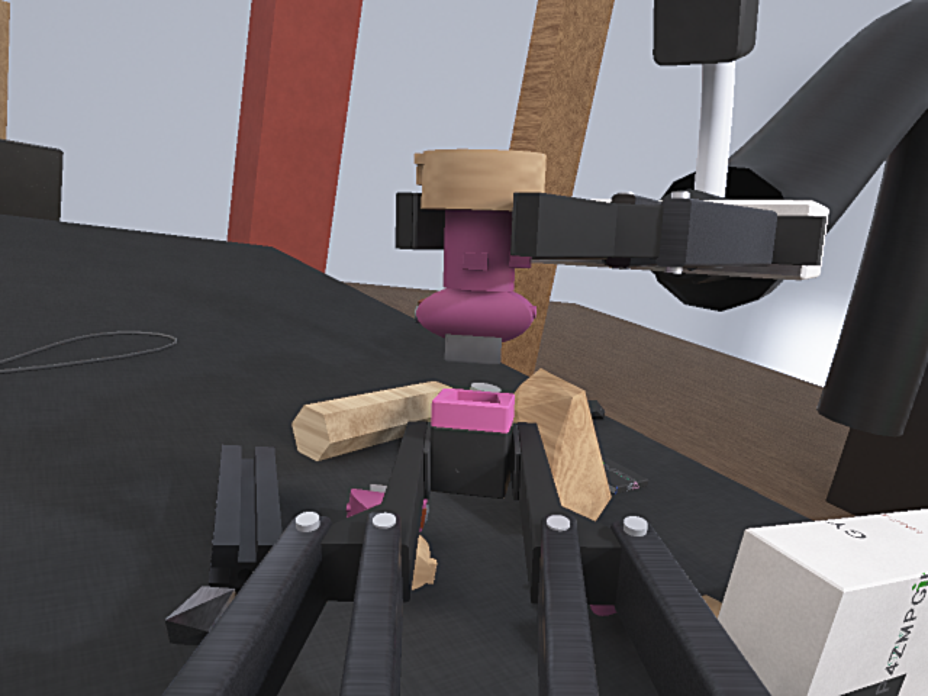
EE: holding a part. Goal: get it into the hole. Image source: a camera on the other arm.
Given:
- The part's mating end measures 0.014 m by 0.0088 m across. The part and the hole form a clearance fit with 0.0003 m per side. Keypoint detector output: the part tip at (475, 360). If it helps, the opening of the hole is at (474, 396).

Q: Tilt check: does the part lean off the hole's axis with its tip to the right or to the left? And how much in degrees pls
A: 0.0 deg
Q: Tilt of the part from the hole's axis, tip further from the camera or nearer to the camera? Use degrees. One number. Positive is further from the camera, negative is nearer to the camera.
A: 0.0
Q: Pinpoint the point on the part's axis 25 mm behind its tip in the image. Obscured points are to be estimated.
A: (479, 260)
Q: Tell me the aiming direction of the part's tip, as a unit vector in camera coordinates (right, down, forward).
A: [-0.04, 0.98, 0.18]
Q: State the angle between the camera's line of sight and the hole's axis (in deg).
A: 75.9
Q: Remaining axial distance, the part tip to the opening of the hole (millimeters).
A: 9.5 mm
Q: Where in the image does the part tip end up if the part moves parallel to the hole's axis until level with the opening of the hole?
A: (473, 396)
